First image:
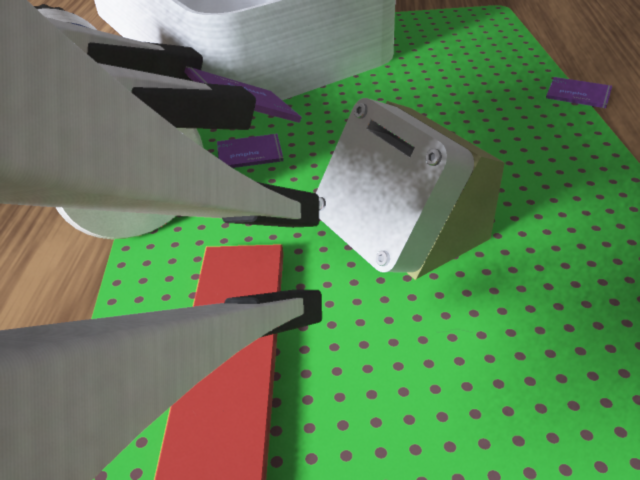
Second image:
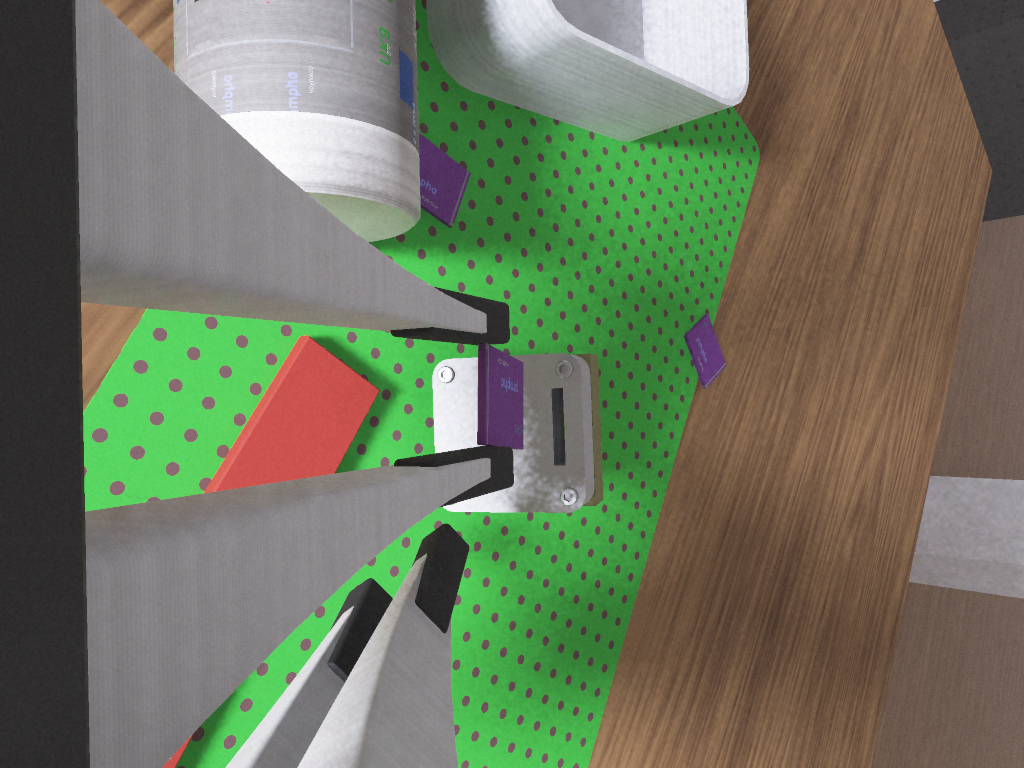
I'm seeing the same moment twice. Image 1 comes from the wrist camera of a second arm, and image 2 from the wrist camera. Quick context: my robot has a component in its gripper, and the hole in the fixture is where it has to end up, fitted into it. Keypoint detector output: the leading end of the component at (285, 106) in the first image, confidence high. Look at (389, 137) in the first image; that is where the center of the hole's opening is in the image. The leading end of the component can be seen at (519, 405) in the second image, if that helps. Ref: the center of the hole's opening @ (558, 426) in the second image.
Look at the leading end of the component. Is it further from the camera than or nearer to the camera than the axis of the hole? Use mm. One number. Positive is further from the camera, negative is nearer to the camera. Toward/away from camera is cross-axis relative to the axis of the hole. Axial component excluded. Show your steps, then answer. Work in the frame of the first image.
The first image: leading end at (285, 106), hole at (389, 137)
The second image: leading end at (519, 405), hole at (558, 426)
Let g be the gap along the axis, d the offset away from the first image's camera, and s the offset downward in the first image
s ≈ -1.7 mm
In the first image it looks 36.3 mm out along the axis: 0.68 g + 0.74 d = 36.3
In the second image it looks -7.9 mm across the axis (down is positive): -1.0 d + 0.05 s = -7.9
Solving: g = 44.9 mm, d = 7.8 mm
Answer: 7.8

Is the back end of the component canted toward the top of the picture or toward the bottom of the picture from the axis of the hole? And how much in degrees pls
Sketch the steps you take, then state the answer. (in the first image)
Leading end at (285, 106)
30 mm back along its center line: (203, 83)
If it were straight, that would be at (207, 86)
The difference has a component of 2.0 px toward the top of the picture
At about 3.38 px/mm, that's 2.0 / 3.38 = 0.6 mm
Its back end leans asin(0.6 / 30) = 1° that way, so its leading end points toward the bottom of the picture
Answer: up, 1°

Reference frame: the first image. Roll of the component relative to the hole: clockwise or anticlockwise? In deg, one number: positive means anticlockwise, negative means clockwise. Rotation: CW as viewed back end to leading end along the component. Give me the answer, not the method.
-1

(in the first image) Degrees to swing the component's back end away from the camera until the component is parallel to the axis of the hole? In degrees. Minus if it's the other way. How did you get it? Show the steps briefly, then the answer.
Leading end at (285, 106)
30 mm back along its center line: (203, 83)
If it were straight, that would be at (207, 86)
The difference has a component of 5.8 px further from the camera
At about 1.71 px/mm, that's 5.8 / 1.71 = 3.4 mm
Its back end leans asin(3.4 / 30) = 7° that way, so its leading end points nearer to the camera
Answer: -7
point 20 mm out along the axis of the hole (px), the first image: (352, 128)
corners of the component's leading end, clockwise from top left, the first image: (271, 91), (302, 117), (299, 123), (269, 96)
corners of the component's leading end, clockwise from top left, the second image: (516, 363), (523, 362), (523, 449), (516, 449)
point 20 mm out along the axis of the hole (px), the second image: (543, 429)
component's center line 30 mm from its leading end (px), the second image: (484, 394)
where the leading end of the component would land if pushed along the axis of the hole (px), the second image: (556, 402)
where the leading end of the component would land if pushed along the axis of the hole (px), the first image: (376, 129)
